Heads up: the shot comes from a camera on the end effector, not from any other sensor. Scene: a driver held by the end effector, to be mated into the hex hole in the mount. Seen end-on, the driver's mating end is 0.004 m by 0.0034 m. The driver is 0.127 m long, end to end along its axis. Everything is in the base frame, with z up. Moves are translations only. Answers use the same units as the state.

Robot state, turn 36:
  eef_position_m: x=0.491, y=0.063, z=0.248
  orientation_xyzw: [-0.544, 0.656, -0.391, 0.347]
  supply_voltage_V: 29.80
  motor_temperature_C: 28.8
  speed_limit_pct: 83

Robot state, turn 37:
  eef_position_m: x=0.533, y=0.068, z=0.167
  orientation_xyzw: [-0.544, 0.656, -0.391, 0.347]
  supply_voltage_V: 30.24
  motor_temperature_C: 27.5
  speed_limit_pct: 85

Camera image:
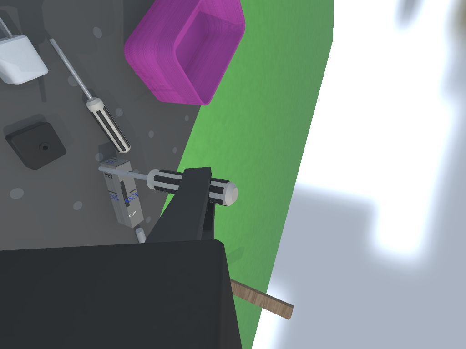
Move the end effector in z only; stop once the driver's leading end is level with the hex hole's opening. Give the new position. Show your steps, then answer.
Now at x=0.533, y=0.068, z=0.167
Move by x=0.000, y=0.000, z=-0.057
x: 0.533 + 0.000 = 0.533
y: 0.068 + 0.000 = 0.068
z: 0.167 - 0.057 = 0.110
Final answer: x=0.533, y=0.068, z=0.110
